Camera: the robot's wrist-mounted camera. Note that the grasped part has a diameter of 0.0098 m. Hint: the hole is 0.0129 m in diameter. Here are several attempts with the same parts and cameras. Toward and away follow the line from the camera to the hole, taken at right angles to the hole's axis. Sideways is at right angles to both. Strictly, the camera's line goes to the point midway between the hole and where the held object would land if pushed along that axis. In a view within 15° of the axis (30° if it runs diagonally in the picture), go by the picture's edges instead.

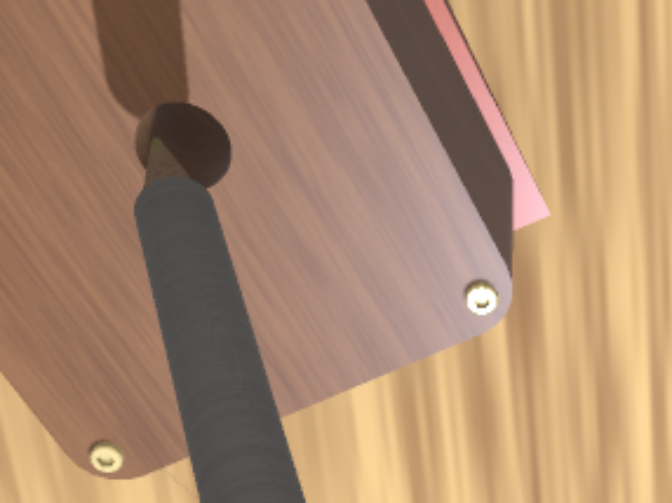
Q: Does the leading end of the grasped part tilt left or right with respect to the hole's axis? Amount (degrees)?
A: 19° left
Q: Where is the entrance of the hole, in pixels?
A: (183, 147)
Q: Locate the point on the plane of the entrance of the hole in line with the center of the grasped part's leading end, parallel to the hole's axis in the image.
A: (158, 136)
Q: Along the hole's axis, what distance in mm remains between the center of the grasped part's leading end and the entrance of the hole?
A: 1.7 mm

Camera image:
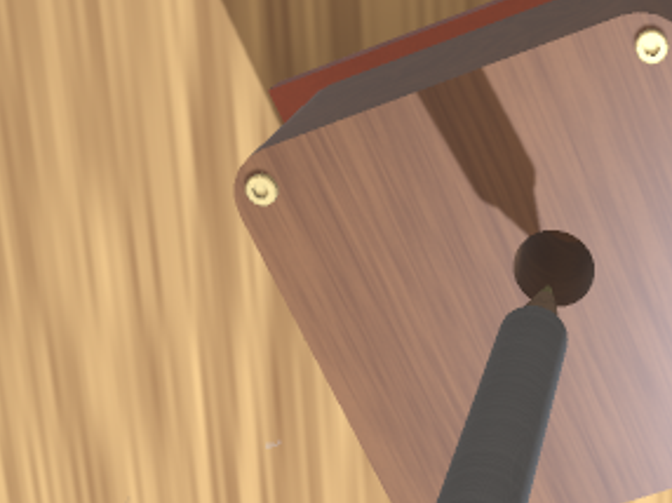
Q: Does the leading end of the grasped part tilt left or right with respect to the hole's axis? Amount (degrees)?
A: 0°
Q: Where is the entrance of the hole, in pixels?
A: (554, 269)
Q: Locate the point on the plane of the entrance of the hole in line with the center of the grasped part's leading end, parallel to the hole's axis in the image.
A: (554, 269)
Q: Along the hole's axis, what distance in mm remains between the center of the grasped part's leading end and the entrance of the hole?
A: 8.5 mm

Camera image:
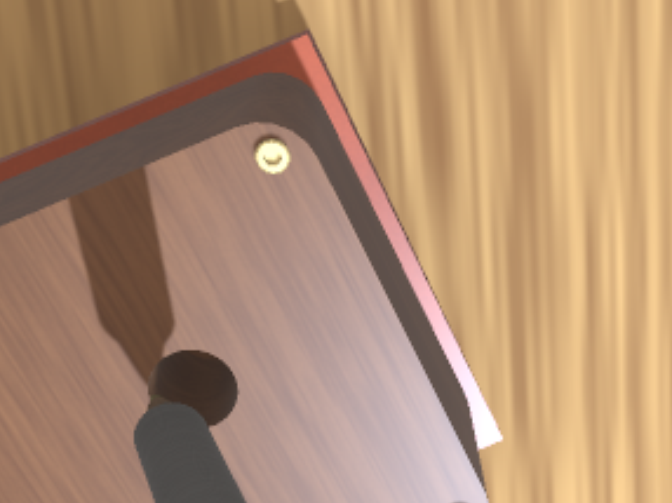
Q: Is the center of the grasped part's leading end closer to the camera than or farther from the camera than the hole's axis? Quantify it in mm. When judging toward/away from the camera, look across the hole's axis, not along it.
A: 2.1 mm farther
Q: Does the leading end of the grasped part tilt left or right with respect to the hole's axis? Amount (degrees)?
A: 11° left
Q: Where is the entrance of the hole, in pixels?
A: (193, 389)
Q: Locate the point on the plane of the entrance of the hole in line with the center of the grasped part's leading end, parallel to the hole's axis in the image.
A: (156, 393)
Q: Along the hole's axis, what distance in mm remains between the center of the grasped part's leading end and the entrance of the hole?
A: 1.8 mm

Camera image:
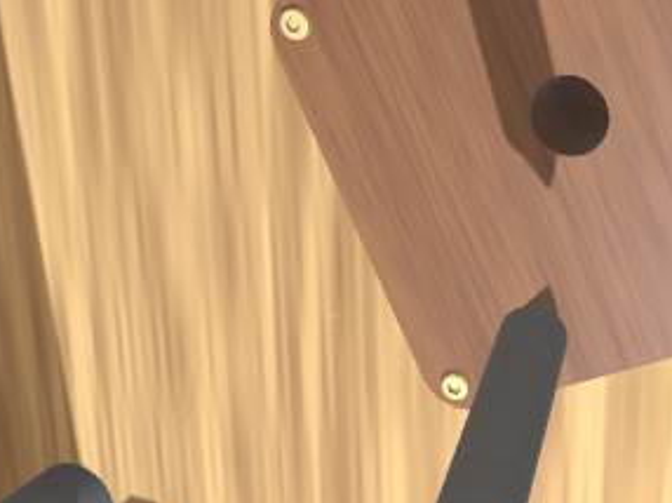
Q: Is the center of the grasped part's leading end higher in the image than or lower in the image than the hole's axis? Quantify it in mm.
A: 21.5 mm lower
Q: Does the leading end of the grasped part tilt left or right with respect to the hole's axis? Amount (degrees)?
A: 9° left
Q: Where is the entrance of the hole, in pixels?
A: (569, 116)
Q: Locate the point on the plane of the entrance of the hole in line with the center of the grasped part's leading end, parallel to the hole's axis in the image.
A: (582, 247)
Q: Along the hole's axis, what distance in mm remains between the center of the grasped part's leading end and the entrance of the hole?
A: 20.2 mm
